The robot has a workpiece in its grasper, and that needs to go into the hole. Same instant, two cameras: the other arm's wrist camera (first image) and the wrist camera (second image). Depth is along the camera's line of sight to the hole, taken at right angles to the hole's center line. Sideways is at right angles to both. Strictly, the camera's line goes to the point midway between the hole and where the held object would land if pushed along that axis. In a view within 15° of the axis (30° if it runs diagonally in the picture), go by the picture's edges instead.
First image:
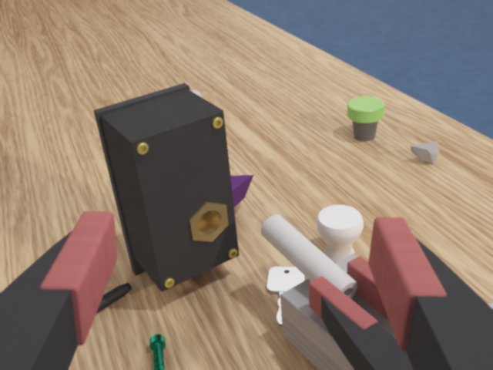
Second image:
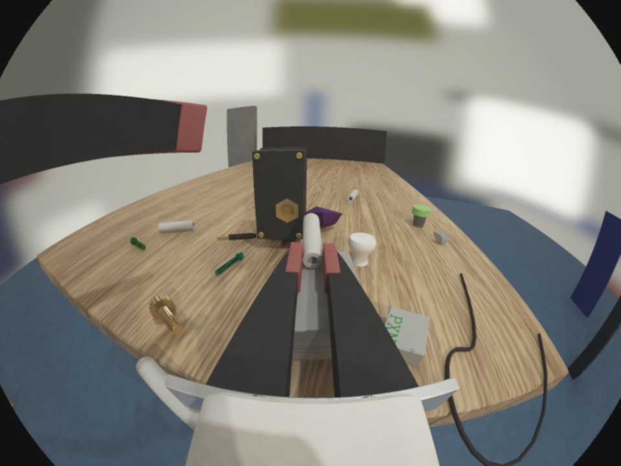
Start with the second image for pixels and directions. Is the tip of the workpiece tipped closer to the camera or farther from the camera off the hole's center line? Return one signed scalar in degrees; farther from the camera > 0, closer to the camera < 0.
-7

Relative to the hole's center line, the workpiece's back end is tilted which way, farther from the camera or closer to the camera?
farther

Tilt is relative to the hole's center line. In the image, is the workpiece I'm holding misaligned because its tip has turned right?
No

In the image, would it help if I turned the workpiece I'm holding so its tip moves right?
Yes
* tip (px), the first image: [271, 226]
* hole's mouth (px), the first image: [209, 222]
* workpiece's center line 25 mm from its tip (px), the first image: [298, 249]
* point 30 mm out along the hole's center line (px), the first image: [235, 246]
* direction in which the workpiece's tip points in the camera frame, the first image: [-0.57, -0.50, 0.65]
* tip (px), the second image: [311, 220]
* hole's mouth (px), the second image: [286, 210]
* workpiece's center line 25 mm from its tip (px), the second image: [311, 233]
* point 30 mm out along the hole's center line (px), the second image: [283, 220]
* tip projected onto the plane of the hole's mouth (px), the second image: [311, 211]
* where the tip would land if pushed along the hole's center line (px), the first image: [247, 207]
